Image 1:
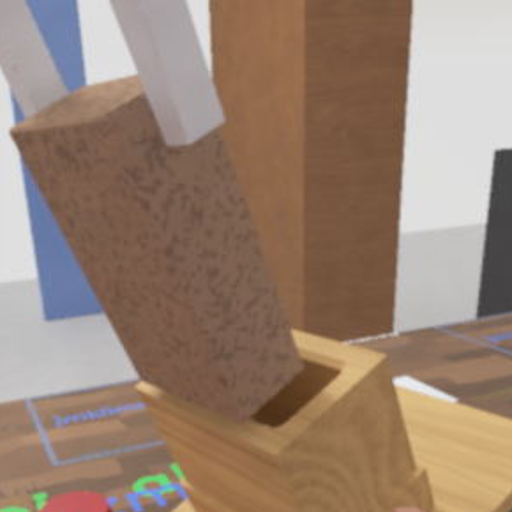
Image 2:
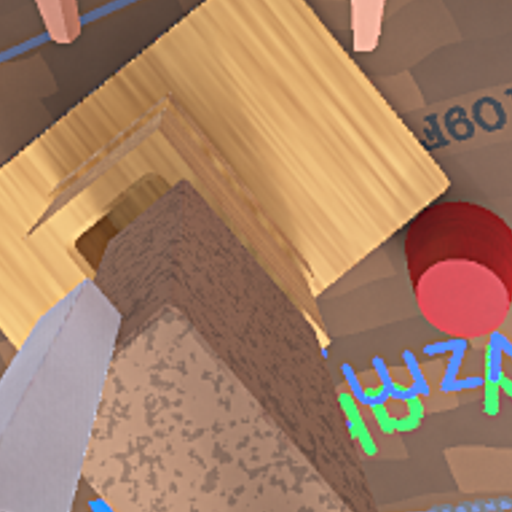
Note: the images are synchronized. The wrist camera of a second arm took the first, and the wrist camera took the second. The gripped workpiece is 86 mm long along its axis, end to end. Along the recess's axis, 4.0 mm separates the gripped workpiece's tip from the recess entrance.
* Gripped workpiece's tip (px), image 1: (217, 375)
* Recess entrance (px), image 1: (248, 372)
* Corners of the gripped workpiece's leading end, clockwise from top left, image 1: (142, 381), (196, 337), (303, 369), (242, 423)
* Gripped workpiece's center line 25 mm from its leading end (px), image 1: (187, 309)
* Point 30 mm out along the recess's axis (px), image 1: (215, 292)
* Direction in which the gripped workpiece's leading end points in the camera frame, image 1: [0.37, 0.74, 0.56]
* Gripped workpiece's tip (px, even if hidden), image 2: (211, 287)
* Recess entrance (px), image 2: (176, 291)
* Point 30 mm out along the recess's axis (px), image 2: (171, 339)
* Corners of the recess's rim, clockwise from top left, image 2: (69, 244), (153, 176), (283, 337), (200, 405)
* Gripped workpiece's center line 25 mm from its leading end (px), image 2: (212, 327)
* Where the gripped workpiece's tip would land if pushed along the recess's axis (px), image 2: (211, 282)
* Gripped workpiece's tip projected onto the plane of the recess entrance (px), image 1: (221, 385)

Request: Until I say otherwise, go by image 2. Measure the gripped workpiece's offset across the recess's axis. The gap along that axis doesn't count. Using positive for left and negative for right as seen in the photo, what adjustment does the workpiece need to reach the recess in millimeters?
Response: +9.2 mm

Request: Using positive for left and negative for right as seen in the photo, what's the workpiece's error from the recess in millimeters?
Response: -9.2 mm

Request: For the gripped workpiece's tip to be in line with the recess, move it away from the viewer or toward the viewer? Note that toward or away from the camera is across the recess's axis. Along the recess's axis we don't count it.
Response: Away

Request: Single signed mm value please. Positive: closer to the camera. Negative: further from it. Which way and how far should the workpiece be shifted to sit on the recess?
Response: -2.6
